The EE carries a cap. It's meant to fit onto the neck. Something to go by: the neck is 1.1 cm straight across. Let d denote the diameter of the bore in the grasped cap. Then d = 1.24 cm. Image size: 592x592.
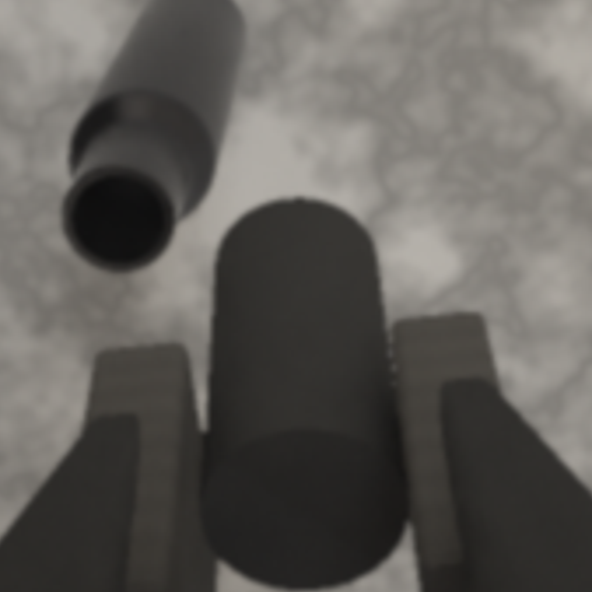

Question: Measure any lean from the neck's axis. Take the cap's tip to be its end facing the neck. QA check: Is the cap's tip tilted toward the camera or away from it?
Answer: The tip is tilted 10° toward the camera.
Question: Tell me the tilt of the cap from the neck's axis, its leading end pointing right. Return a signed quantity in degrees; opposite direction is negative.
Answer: -5
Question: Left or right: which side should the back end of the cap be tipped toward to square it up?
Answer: Left
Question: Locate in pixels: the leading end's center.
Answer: (296,265)
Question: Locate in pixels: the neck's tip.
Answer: (118,219)
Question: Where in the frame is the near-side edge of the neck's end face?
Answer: (129,166)
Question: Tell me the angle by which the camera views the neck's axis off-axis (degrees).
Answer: 23°
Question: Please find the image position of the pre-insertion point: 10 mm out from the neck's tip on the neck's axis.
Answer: (100,263)
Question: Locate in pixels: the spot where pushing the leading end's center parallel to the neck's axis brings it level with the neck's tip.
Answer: (296,259)
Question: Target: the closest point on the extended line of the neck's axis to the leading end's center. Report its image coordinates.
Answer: (115,226)
